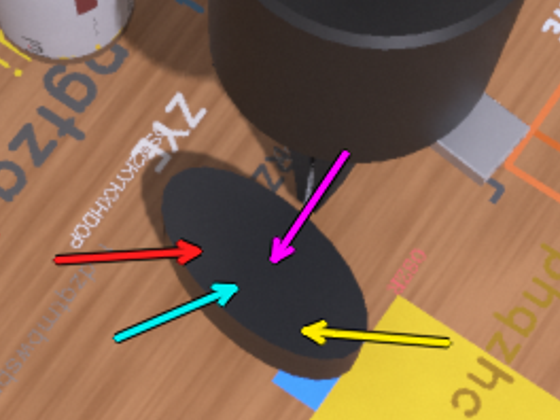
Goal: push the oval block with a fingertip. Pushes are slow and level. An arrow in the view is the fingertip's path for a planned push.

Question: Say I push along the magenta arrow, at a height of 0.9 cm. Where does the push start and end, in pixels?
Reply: From (345, 153) to (274, 259)

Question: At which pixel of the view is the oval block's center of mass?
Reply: (262, 274)

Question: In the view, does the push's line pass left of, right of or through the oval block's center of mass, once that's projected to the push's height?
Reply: Through it

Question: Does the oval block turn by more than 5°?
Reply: No.
